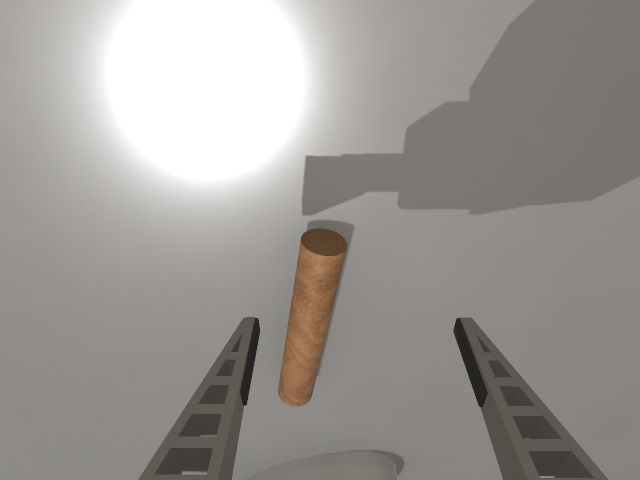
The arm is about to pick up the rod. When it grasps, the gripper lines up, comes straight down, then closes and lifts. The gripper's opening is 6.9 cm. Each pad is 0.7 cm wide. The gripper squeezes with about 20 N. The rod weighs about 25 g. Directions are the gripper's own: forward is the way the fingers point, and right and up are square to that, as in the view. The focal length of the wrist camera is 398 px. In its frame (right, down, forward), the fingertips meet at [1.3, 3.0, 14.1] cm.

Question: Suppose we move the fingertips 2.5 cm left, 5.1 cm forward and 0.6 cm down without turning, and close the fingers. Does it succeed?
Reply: Yes

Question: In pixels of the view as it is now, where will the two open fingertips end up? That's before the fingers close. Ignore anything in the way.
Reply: [221, 251] and [368, 251]
